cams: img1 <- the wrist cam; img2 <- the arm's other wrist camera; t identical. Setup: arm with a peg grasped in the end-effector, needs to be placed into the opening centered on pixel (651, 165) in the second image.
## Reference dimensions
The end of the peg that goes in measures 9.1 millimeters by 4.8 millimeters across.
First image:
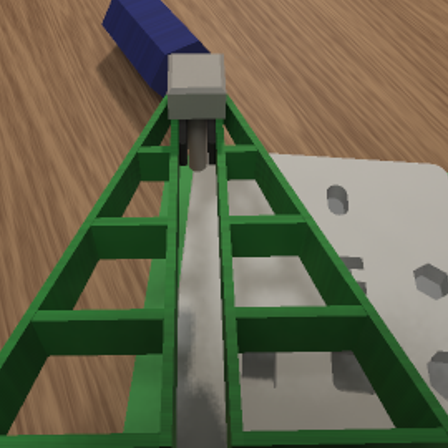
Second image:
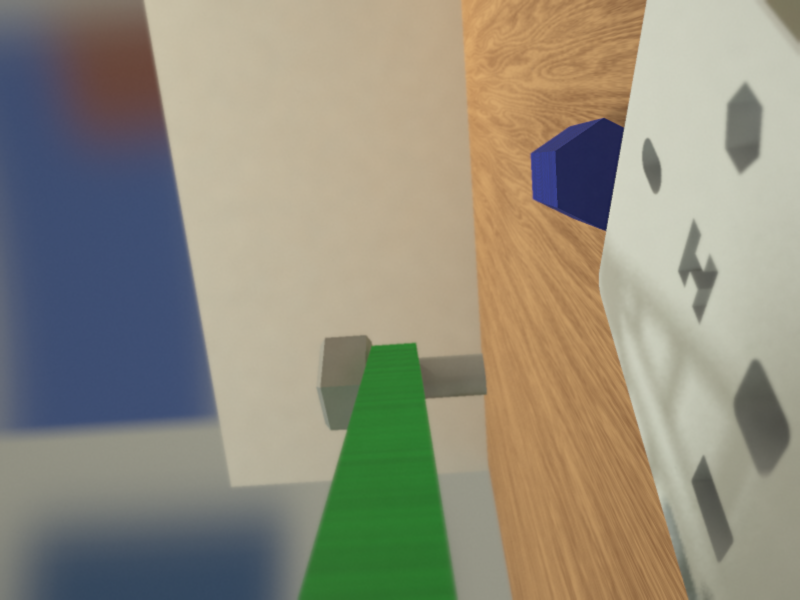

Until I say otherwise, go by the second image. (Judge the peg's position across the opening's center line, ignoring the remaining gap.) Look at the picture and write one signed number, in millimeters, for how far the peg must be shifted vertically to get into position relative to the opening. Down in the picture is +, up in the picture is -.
-33.3 mm

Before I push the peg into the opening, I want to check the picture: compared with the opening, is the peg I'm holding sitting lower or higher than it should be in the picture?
lower

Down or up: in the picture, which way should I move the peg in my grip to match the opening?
up

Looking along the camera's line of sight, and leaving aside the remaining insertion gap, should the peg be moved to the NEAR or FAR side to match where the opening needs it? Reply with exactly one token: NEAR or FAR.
NEAR

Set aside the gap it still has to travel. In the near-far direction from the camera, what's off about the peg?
It's too far from the camera.

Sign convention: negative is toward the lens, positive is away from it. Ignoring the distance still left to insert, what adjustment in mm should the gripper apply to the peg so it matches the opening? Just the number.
-24.0
